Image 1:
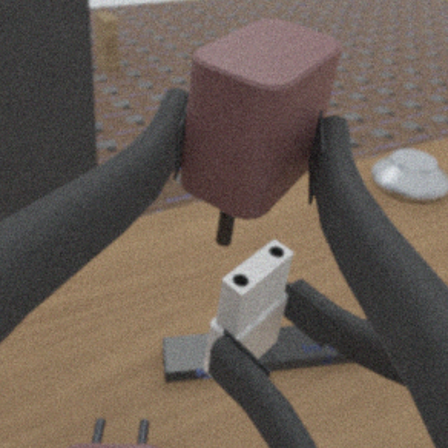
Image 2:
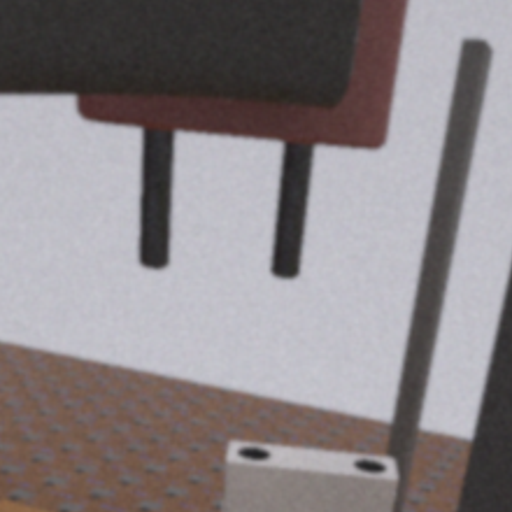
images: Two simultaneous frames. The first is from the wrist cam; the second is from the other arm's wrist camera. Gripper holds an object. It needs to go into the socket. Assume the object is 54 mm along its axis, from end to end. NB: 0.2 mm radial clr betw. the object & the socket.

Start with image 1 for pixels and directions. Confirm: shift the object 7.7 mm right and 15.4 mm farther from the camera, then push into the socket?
Not yet. Roll the object 9° clockwise, as seen from its tail end. Then make that move, and slide it straight in.
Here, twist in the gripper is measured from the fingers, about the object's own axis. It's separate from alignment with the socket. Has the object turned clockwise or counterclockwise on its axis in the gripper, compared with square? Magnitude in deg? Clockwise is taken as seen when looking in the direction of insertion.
Clockwise, 25°
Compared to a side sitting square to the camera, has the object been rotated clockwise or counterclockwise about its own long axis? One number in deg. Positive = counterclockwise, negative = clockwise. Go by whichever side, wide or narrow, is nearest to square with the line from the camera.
-25
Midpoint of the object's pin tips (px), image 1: (241, 224)
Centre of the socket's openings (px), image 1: (259, 265)
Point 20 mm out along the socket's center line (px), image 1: (269, 218)
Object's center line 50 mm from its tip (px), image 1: (269, 64)
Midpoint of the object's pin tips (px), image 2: (219, 271)
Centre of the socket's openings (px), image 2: (312, 459)
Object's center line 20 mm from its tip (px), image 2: (231, 118)
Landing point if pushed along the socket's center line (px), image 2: (206, 452)
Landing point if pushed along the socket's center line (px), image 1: (228, 296)
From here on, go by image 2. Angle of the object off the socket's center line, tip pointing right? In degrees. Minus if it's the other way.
0
